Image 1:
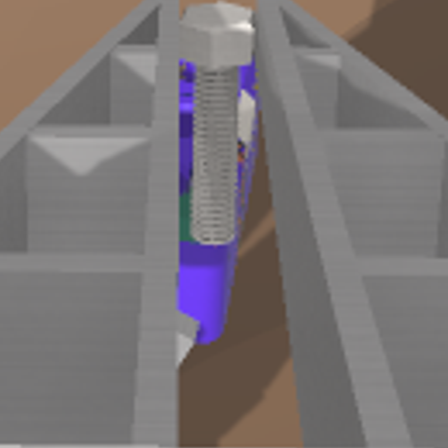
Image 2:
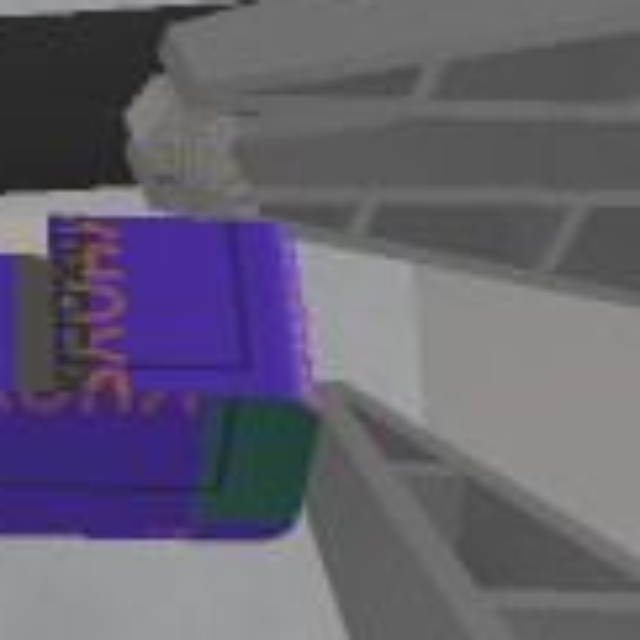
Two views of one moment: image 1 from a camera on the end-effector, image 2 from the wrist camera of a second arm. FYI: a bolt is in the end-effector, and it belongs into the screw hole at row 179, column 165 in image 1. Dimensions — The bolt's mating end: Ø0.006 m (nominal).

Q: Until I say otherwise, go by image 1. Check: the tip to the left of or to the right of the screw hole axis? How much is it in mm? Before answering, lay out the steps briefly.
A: Tip at x=213, y=234, screw hole at x=165, y=179
Gap along the axis ≈ 0.8 mm
Pushed straight in, it lands at x=213, y=239
Its miss has a component of 49.9 px to the right
Scale that way ≈ 7.35 px/mm
Offset = 49.9 / 7.35 = 6.8 mm
Answer: 6.8 mm right
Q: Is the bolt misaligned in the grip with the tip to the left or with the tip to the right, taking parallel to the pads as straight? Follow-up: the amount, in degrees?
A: 0°
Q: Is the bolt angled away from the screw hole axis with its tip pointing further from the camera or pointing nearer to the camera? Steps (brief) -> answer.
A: If it were straight, the bolt would be seen about 45° from end-on
It's seen about 61° from end-on
Its rear end leans 61 - 45 = 16° further from the camera, so its tip points nearer to the camera
Answer: nearer
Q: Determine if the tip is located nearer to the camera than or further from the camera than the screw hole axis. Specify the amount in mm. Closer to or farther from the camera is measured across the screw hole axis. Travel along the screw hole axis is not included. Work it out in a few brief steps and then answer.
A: Image 1: tip at x=213, y=234, screw hole at x=165, y=179
Image 2: tip at x=281, y=330, screw hole at x=178, y=268
Let g be the gap along the axis, d the offset away from image 1's camera, and s the offset to the right in image 1
s ≈ 6.8 mm
In image 1 it looks -7.1 mm out along the axis: 0.73 g + 0.68 d - 0.02 s = -7.1
In image 2 it looks 8.7 mm across the axis (right is positive): -0.96 d - 0.29 s = 8.7
Solving: g = 0.8 mm, d = -11.1 mm
Answer: 11.1 mm nearer
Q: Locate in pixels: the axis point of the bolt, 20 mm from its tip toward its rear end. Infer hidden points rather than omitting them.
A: x=216, y=94
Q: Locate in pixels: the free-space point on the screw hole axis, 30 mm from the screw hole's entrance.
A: x=169, y=3
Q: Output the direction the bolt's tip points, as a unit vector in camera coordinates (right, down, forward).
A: [-0.01, 0.96, 0.29]
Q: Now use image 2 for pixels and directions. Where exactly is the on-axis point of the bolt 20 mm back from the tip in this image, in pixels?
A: x=208, y=177
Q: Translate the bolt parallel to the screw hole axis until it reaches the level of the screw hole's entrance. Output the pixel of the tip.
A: x=281, y=337
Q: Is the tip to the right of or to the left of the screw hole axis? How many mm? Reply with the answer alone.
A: 8.3 mm right
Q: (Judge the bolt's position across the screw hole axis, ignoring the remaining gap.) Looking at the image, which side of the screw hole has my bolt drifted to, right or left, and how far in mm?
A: Right, 8.3 mm
